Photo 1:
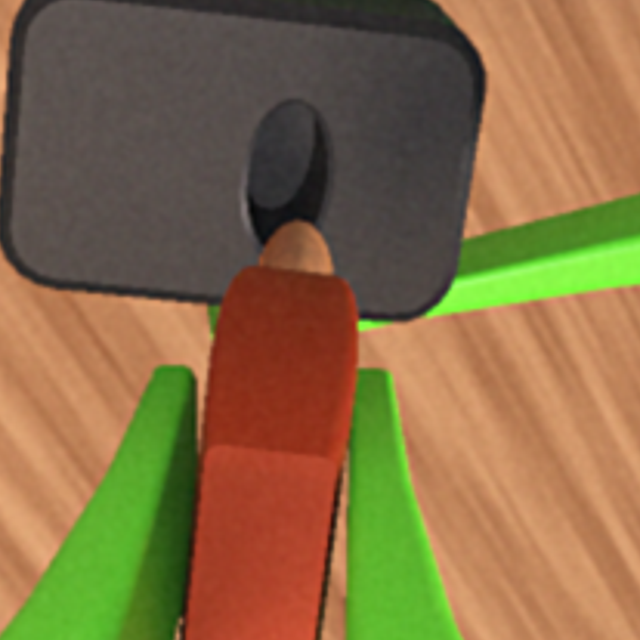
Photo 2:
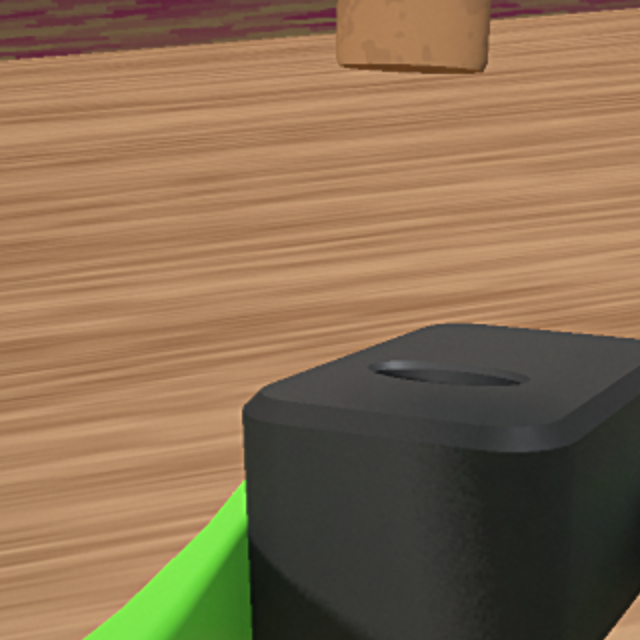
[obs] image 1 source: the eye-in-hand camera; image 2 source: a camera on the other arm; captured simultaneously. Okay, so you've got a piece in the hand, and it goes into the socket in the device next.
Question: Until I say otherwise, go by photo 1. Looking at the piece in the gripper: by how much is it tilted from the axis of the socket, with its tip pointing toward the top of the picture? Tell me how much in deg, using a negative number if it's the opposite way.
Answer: -1
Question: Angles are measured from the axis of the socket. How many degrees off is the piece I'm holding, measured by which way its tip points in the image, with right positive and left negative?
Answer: 5°
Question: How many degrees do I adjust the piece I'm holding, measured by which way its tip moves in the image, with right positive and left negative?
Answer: -5°
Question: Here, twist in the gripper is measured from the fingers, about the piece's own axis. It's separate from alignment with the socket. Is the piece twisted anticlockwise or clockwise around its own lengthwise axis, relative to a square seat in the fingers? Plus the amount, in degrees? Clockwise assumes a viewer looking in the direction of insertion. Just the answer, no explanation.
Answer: 6 deg clockwise
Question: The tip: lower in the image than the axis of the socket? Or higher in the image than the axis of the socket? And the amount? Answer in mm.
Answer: 3.0 mm lower
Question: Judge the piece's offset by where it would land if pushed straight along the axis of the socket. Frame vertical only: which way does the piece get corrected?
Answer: Toward the top
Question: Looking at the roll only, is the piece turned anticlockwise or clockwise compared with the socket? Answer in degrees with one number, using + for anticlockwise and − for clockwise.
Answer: 0
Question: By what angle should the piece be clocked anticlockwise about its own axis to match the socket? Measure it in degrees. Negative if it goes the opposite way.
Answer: 0
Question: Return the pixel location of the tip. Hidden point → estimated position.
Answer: (291, 301)
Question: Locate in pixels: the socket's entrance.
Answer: (287, 182)
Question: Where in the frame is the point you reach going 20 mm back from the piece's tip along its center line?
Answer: (278, 402)
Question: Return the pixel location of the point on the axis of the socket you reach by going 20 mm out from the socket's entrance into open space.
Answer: (305, 255)
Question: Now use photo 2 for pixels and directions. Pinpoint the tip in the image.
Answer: (410, 68)
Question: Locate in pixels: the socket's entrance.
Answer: (447, 373)
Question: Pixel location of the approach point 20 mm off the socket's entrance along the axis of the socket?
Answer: (451, 64)
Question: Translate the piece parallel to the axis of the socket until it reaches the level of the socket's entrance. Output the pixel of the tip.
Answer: (409, 367)
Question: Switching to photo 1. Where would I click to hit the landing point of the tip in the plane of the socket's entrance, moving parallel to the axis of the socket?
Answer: (275, 223)
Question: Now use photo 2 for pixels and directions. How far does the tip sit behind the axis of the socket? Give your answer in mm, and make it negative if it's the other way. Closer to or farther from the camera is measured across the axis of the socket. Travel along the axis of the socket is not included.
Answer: 1.7
